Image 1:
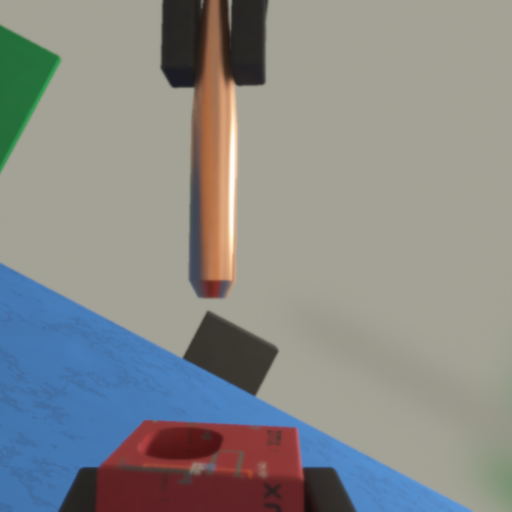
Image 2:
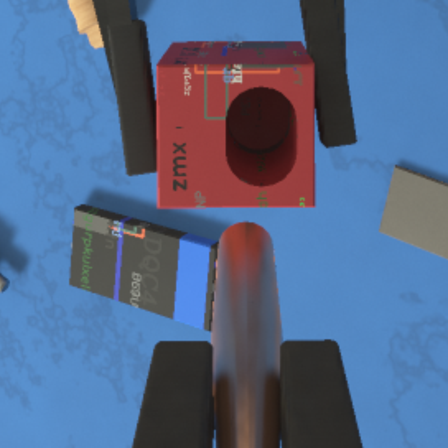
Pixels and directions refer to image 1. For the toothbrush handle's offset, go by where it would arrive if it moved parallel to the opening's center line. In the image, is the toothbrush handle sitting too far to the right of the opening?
Yes
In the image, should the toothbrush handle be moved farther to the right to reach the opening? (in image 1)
No
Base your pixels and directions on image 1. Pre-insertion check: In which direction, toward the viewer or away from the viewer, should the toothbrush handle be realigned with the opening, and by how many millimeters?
Toward the viewer, 16.1 mm
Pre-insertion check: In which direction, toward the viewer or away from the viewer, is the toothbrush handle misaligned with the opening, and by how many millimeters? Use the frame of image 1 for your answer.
Away from the viewer, 16.1 mm
